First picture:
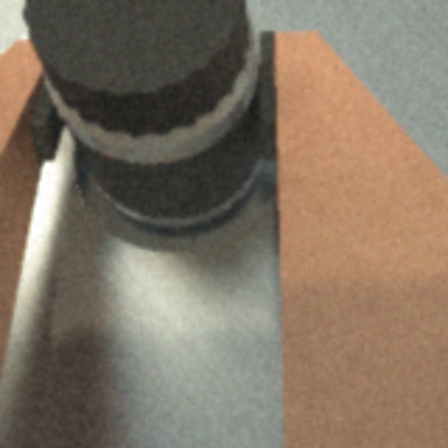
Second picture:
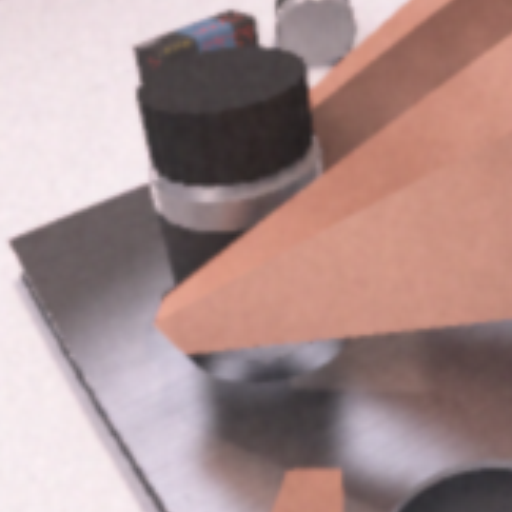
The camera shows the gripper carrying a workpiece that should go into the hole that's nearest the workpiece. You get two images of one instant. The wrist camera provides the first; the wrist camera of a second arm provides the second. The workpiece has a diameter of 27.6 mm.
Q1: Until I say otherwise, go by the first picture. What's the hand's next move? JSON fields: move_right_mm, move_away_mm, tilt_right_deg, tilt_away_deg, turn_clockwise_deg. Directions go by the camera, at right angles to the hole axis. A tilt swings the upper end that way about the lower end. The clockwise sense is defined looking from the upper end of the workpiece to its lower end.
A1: {"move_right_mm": -0.4, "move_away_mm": -1.1, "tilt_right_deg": 0, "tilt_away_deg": 0, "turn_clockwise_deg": 0}
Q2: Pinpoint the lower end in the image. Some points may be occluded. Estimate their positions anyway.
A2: (176, 146)
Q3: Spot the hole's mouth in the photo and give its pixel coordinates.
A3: (176, 153)
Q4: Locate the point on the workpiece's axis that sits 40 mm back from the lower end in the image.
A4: (140, 22)
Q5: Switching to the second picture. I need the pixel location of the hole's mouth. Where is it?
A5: (267, 320)
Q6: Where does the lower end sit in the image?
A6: (261, 319)
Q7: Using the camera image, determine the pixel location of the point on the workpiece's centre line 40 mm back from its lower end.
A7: (227, 119)
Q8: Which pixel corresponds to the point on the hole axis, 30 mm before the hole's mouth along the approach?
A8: (243, 175)
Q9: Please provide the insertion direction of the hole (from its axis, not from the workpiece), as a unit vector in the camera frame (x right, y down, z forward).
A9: [0.09, 0.78, 0.62]
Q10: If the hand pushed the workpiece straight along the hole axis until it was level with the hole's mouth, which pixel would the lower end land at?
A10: (261, 319)
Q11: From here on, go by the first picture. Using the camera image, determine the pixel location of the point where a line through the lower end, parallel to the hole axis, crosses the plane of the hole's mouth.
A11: (176, 146)
